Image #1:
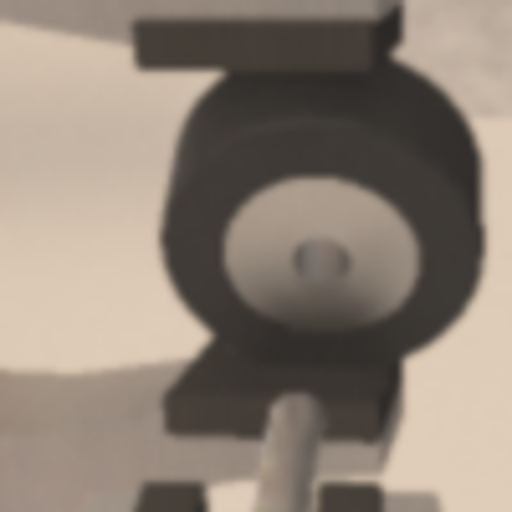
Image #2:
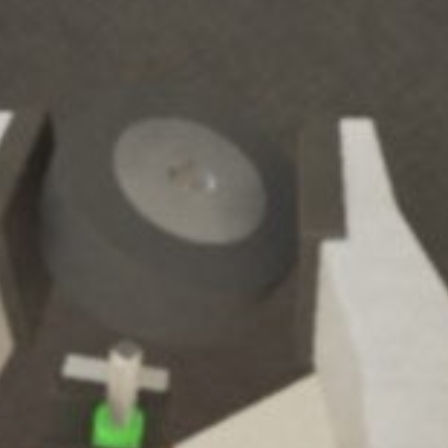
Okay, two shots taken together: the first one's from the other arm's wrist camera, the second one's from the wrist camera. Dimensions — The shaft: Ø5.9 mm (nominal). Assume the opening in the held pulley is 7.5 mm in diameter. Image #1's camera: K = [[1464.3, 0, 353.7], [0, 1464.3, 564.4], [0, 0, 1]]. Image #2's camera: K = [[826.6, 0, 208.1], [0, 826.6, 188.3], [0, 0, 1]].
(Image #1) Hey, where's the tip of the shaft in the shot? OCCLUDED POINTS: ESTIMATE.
(299, 413)
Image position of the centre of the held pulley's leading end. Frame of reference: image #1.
(321, 260)
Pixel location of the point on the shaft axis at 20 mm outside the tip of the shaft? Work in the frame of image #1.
(314, 329)
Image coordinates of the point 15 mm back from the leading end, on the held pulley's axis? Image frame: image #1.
(328, 186)
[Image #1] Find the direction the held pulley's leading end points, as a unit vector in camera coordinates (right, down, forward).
[-0.05, 0.78, -0.62]
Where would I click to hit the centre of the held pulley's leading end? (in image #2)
(156, 239)
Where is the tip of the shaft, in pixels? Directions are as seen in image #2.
(126, 350)
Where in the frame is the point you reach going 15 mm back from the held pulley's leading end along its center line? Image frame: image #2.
(189, 181)
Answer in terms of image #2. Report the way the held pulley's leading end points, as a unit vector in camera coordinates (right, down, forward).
[-0.39, 0.64, 0.67]
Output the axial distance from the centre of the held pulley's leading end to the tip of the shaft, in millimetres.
34 mm
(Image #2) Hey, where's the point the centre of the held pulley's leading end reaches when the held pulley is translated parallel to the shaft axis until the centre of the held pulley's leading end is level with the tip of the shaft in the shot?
(140, 353)
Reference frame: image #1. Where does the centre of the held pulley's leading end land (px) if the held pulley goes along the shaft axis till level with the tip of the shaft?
(296, 392)
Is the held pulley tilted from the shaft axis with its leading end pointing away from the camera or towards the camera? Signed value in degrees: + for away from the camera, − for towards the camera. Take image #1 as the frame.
15
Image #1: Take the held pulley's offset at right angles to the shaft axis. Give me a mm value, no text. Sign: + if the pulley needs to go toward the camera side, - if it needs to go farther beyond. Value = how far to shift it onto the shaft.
-3
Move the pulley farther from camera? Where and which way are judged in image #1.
Yes
